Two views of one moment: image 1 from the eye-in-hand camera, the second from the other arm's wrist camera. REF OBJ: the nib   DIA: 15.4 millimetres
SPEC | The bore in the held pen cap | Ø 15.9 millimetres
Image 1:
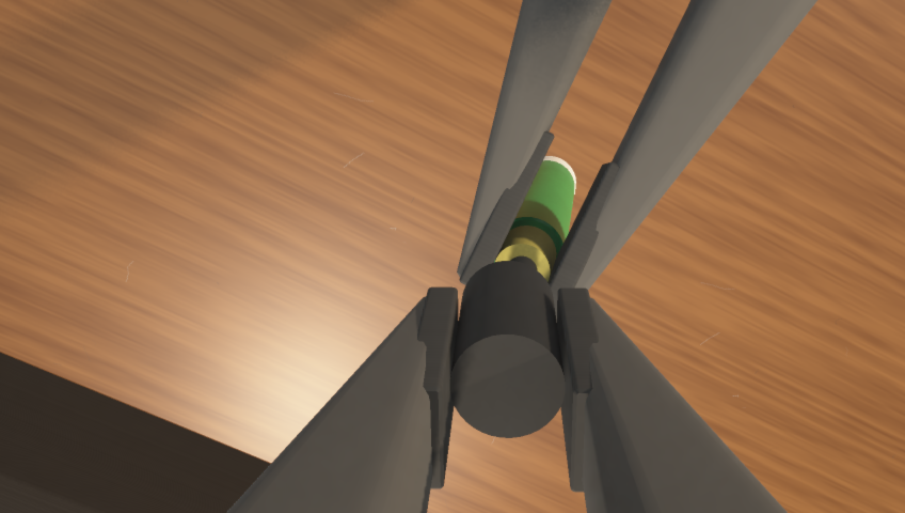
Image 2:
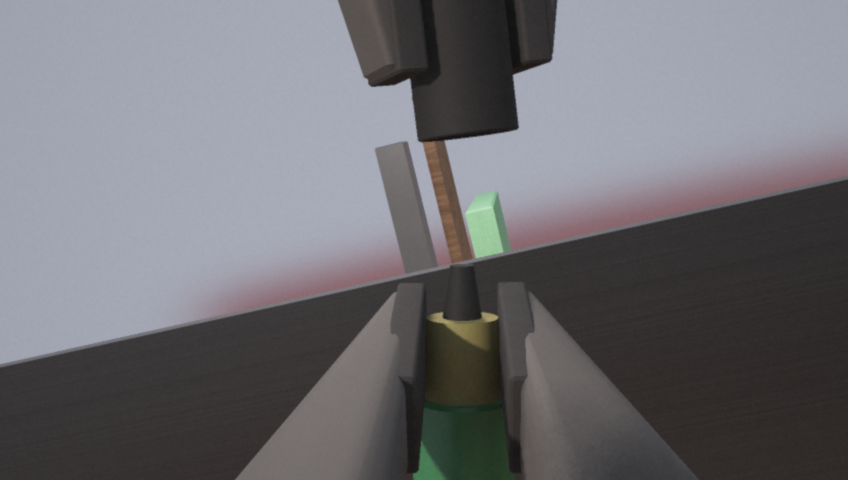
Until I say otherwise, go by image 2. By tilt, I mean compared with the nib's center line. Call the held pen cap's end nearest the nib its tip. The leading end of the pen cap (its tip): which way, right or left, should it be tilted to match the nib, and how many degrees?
Left, 6°

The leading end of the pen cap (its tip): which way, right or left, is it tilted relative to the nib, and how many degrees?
Right, 6°

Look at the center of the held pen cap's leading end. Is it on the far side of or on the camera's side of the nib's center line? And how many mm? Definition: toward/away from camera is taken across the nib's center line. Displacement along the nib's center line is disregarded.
camera's side, 3.3 mm
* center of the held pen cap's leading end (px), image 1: (507, 303)
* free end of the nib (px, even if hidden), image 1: (517, 283)
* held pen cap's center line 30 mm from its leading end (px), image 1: (507, 368)
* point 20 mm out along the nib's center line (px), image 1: (509, 312)
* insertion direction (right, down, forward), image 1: [0.17, -0.28, 0.95]
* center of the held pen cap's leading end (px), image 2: (468, 135)
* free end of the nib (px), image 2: (461, 265)
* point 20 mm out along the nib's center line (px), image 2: (461, 160)
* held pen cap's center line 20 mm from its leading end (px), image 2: (455, 26)
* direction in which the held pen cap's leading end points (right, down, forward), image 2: [0.12, 0.99, 0.08]
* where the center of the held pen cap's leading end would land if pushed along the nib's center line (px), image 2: (469, 267)
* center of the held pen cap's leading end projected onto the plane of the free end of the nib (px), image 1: (518, 269)
